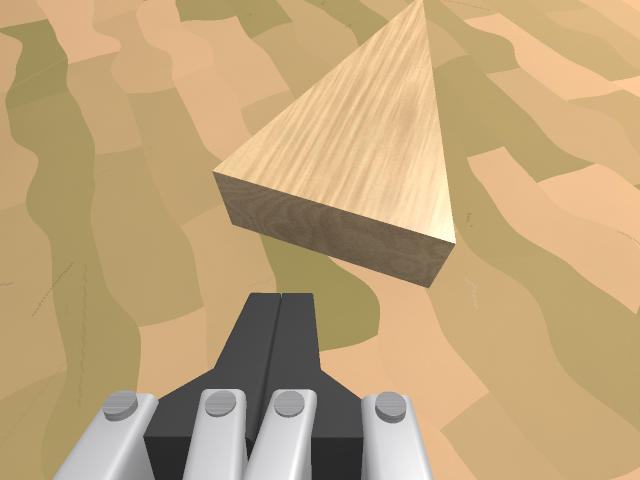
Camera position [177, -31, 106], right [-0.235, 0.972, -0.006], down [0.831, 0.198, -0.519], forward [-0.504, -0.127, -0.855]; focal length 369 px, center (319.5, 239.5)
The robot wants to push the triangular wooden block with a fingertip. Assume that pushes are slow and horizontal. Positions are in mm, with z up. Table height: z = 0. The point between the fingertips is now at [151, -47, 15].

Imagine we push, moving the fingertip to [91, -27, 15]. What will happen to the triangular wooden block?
It slides, and turns counterclockwise by about 20° (seen from above).

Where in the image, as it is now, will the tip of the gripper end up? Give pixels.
[393, 166]

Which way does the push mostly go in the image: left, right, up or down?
up

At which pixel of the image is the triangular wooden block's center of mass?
[364, 144]
